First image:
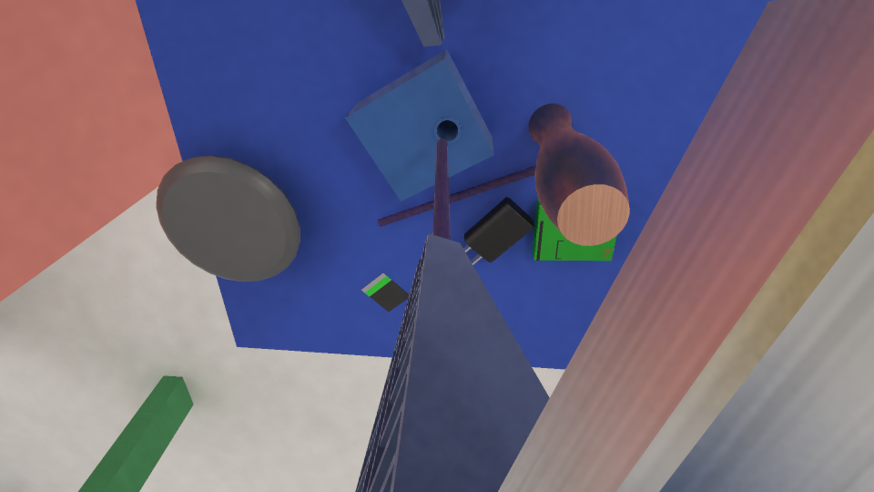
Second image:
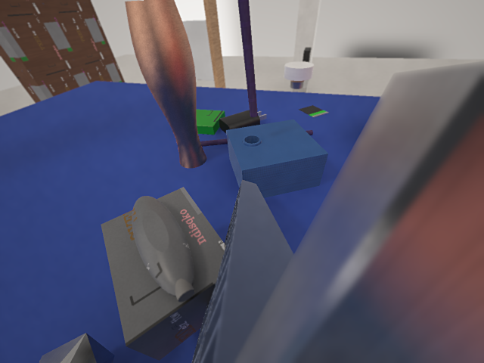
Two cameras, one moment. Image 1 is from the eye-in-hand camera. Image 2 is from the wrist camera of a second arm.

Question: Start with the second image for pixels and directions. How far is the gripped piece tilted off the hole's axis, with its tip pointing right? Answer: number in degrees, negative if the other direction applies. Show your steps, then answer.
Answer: Tip at (253, 115)
50 mm back along its center line: (247, 42)
If it were straight, that would be at (252, 41)
The difference has a component of 5.4 px left
At about 1.55 px/mm, that's 5.4 / 1.55 = 3.5 mm
Its back end leans asin(3.5 / 50) = 4° that way, so its tip points right
=> +4
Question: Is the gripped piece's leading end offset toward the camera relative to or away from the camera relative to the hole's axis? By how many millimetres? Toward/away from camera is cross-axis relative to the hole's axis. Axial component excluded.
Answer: away, 0.1 mm
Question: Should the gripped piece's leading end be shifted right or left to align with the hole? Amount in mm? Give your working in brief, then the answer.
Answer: Tip at (253, 115), hole at (251, 139)
Gap along the axis ≈ 22.1 mm
Pushed straight in, it lands at (254, 139)
Its miss has a component of 2.4 px right
Scale that way ≈ 1.12 px/mm
Offset = 2.4 / 1.12 = 2.1 mm
=> left, 2.1 mm
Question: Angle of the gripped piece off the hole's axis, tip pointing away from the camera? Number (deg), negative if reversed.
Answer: +4
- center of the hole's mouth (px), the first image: (447, 130)
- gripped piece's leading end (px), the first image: (442, 144)
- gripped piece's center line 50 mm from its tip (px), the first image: (441, 171)
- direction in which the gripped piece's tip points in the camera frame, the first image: [0.01, -0.47, 0.88]
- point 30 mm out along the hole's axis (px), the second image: (251, 106)
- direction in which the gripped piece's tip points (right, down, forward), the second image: [0.11, 0.69, 0.71]
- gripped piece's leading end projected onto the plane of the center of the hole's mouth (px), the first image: (444, 131)
